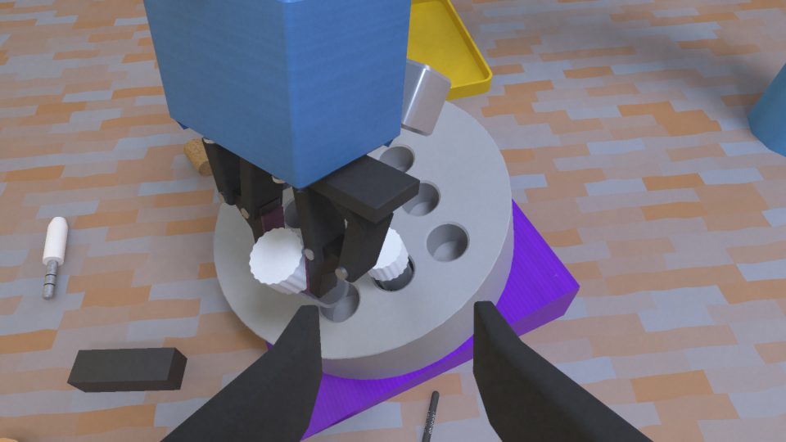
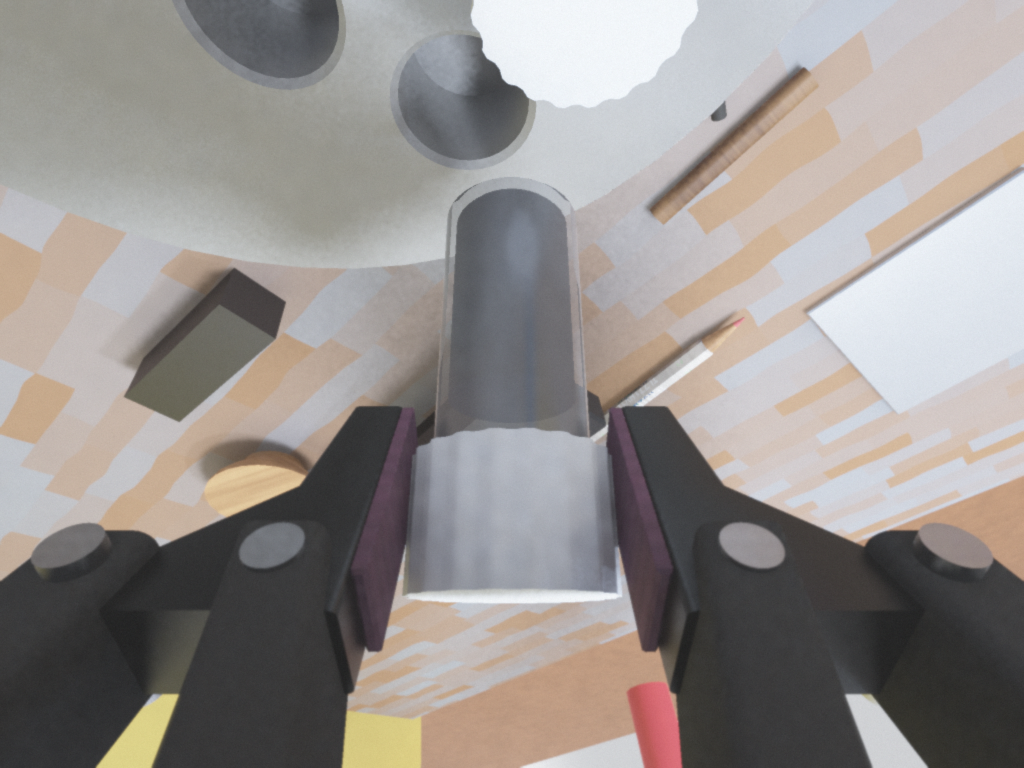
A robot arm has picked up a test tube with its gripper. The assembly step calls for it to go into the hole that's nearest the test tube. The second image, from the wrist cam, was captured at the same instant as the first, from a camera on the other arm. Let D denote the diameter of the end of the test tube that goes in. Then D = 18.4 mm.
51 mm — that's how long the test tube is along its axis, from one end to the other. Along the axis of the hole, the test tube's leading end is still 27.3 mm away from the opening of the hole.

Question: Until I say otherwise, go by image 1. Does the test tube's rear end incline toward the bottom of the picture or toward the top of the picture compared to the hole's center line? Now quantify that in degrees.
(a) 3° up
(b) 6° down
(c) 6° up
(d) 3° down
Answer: b

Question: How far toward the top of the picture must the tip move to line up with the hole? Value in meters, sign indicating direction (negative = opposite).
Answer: 0.0050

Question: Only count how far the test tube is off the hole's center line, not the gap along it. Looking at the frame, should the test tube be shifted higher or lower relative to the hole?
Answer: Higher

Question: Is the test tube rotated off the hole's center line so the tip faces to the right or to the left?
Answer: right

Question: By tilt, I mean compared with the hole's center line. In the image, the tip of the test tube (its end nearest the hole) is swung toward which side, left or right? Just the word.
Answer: right
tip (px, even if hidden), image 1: (331, 289)
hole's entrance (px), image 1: (338, 300)
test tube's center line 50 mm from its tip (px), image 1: (276, 255)
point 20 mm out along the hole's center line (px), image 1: (325, 286)
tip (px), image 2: (511, 220)
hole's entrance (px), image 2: (463, 107)
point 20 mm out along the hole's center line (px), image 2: (457, 185)
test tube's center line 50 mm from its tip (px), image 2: (512, 590)
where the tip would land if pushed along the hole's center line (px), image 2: (511, 108)
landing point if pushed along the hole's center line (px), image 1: (349, 308)

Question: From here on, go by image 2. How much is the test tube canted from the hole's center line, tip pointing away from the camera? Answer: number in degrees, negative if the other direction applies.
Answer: -8

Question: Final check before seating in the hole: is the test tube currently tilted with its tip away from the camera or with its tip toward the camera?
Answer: It is tilted with its tip 8° toward the camera.

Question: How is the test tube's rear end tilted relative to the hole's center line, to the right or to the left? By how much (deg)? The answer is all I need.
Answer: right, 1°
